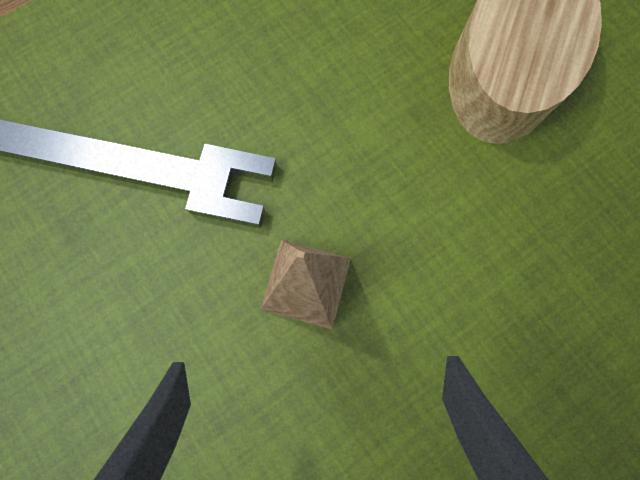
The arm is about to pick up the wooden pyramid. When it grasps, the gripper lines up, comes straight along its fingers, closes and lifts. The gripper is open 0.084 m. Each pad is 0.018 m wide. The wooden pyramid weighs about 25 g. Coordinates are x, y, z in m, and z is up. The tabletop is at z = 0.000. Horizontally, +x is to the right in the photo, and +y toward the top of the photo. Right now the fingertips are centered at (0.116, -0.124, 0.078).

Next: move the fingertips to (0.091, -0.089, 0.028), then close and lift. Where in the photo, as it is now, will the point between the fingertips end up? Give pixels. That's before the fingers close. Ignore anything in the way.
(262, 291)

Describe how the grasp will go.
It's held firmly, and lifts cleanly.

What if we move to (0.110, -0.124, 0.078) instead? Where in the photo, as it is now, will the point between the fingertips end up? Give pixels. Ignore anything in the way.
(298, 381)

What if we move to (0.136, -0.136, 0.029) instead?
(363, 400)

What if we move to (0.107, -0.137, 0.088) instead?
(286, 432)

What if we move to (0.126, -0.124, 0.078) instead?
(348, 381)
